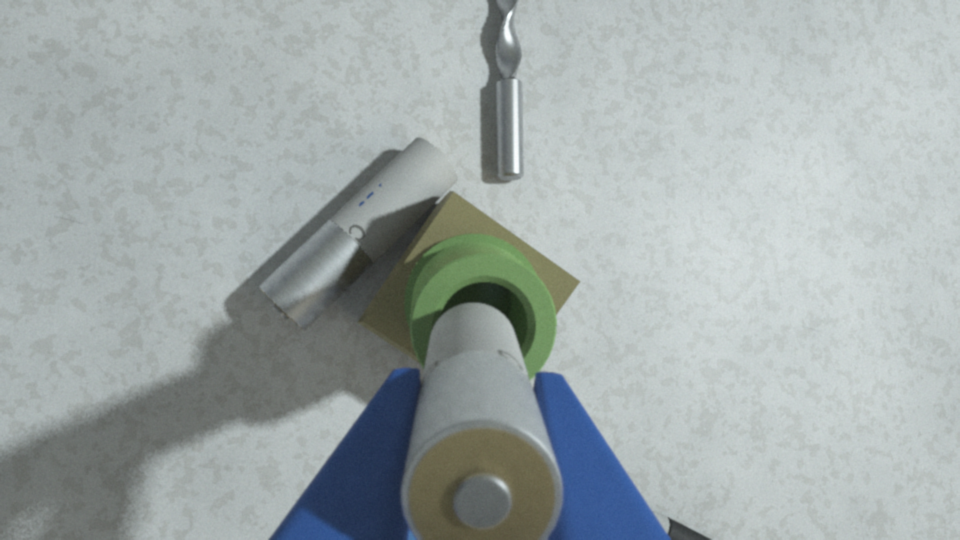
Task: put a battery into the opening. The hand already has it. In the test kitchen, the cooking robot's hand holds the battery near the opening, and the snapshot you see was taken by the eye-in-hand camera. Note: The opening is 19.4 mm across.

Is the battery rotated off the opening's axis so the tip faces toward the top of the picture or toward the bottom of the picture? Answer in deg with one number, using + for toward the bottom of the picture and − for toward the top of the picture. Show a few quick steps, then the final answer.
Tip at x=472, y=344
50 mm back along its center line: x=478, y=442
If it were straight, that would be at x=501, y=434
The difference has a component of 7.9 px toward the bottom of the picture
At about 7.09 px/mm, that's 7.9 / 7.09 = 1.1 mm
Its back end leans asin(1.1 / 50) = 1° that way, so its tip points toward the top of the picture
So: -1
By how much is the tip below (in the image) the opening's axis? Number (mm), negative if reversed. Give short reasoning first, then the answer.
Tip at x=472, y=344, opening at x=484, y=327
Gap along the axis ≈ 3.0 mm
Pushed straight in, it lands at x=471, y=341
Its miss has a component of 13.9 px toward the bottom of the picture
Scale that way ≈ 4.54 px/mm
Offset = 13.9 / 4.54 = 3.1 mm
So: +3.1
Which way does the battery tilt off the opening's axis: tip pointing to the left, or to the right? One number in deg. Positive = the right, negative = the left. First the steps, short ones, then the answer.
Tip at x=472, y=344
50 mm back along its center line: x=478, y=442
If it were straight, that would be at x=501, y=434
The difference has a component of 22.2 px to the left
At about 7.36 px/mm, that's 22.2 / 7.36 = 3.0 mm
Its back end leans asin(3.0 / 50) = 3° that way, so its tip points to the right
So: +3
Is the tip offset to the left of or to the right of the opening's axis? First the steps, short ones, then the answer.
Tip at x=472, y=344, opening at x=484, y=327
Gap along the axis ≈ 3.0 mm
Pushed straight in, it lands at x=471, y=341
Its miss has a component of 12.4 px to the left
Scale that way ≈ 4.63 px/mm
Offset = 12.4 / 4.63 = 2.7 mm
So: left
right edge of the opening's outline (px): x=528, y=326
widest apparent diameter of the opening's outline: 90 px
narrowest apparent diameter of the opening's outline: 87 px
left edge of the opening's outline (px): x=439, y=328
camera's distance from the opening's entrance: 14.1 cm
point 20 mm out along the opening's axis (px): x=494, y=350
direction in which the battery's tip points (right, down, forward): [-0.03, -0.15, 0.99]
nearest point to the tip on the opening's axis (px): x=485, y=330
